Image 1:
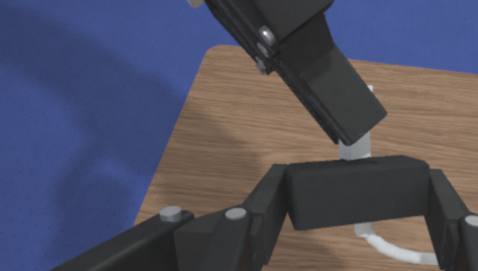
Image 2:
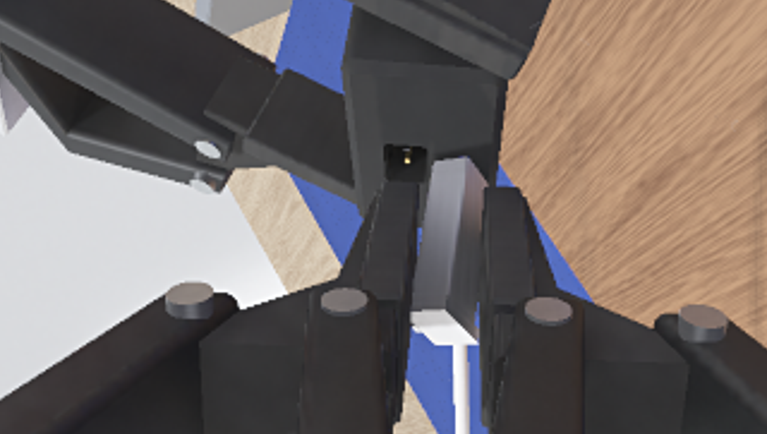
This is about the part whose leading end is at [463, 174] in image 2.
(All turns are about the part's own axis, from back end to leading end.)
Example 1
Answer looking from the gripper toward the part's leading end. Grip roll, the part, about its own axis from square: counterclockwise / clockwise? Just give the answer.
Counterclockwise

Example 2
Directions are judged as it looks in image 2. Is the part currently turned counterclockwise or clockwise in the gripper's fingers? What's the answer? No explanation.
Counterclockwise

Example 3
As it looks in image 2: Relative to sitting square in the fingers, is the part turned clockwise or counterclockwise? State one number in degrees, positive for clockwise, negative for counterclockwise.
-25
